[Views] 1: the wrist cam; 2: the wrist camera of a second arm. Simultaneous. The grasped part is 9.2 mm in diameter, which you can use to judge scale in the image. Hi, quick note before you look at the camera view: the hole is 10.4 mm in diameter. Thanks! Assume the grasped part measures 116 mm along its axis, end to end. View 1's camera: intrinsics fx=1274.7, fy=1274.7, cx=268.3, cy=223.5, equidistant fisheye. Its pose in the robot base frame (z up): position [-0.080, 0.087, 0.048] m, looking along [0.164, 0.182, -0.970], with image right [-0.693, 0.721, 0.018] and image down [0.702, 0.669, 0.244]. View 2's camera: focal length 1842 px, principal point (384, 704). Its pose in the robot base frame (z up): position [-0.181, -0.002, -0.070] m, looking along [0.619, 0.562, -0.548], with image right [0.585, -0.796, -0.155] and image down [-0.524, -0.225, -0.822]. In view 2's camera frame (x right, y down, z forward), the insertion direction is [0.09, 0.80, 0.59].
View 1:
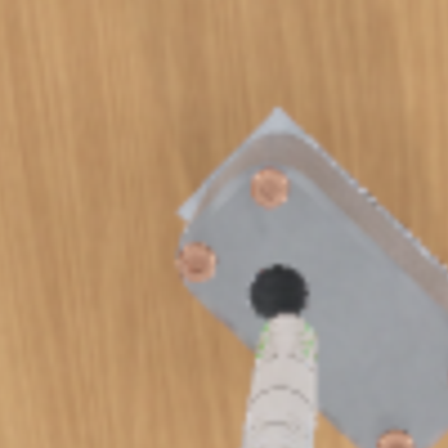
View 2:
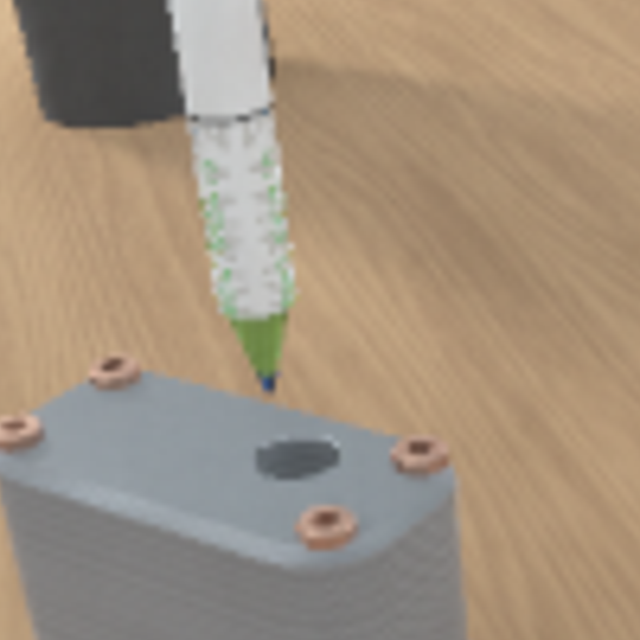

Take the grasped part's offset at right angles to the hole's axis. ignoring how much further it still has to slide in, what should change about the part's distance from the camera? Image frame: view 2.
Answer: make it closer
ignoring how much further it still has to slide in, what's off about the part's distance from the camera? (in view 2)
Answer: it's too far
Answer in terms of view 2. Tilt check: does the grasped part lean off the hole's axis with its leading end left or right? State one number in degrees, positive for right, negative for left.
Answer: 0.0
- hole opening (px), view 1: (278, 294)
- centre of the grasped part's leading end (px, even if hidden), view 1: (289, 323)
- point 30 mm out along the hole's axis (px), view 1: (272, 342)
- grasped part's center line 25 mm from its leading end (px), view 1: (285, 367)
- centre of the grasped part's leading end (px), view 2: (269, 393)
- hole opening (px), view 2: (297, 456)
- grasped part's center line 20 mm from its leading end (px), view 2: (247, 232)
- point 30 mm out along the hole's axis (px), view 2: (264, 215)
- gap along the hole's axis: 7.1 mm
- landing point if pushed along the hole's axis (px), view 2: (277, 446)
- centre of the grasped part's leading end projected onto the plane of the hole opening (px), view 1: (290, 312)
